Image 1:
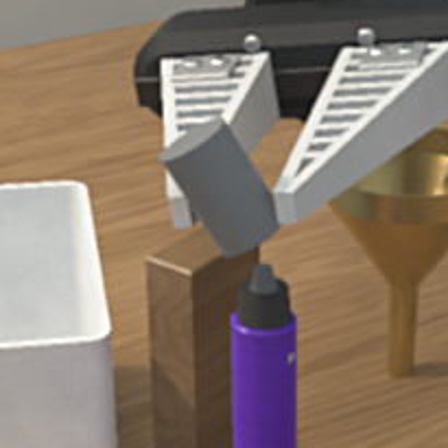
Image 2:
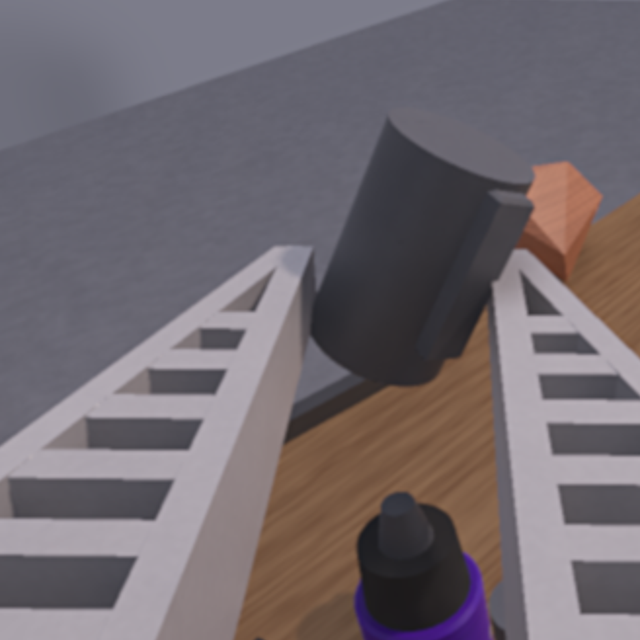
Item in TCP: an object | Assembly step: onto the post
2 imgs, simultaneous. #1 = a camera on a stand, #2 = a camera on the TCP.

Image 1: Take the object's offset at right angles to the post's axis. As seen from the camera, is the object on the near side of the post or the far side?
near
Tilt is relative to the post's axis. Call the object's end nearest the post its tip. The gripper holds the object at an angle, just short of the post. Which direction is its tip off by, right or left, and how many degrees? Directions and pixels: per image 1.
Right, 31 degrees
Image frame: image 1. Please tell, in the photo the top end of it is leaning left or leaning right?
left
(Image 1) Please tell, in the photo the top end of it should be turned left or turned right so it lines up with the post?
right
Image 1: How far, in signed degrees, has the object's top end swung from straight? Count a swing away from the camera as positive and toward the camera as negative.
+6°
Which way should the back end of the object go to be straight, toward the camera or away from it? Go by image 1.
Toward the camera, by 6°.
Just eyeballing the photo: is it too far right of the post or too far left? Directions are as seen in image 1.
It's too far left.
